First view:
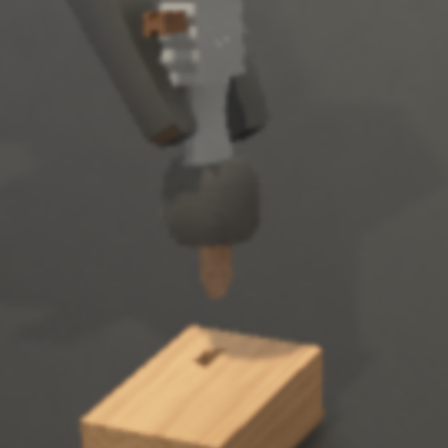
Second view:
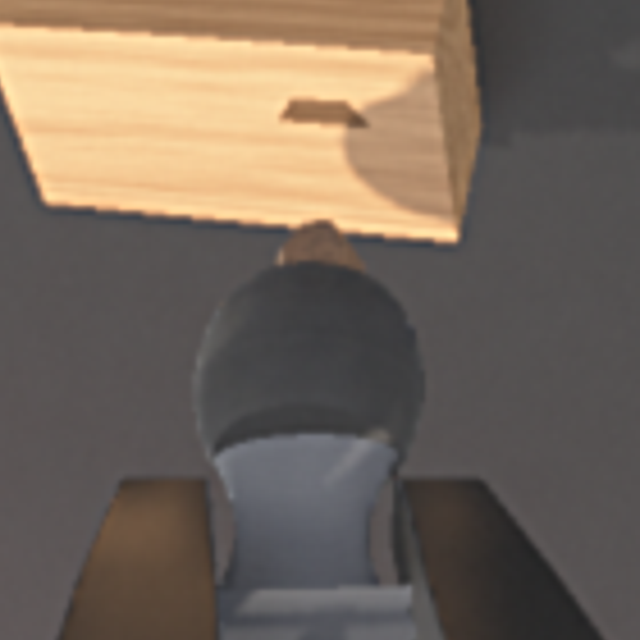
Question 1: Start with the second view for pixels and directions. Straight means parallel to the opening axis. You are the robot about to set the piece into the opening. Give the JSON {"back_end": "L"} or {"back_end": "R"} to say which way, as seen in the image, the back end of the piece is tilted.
{"back_end": "R"}
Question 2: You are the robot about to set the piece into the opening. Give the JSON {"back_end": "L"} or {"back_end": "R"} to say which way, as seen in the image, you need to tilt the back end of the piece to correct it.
{"back_end": "L"}
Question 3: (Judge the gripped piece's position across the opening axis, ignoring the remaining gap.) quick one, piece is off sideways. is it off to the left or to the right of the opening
to the right
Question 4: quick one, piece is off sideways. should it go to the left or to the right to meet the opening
to the left
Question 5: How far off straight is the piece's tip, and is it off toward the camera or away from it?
9°, away from the camera
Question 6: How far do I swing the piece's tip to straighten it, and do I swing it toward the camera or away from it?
9°, toward the camera
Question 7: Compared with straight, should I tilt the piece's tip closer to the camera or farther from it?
Closer to the camera.
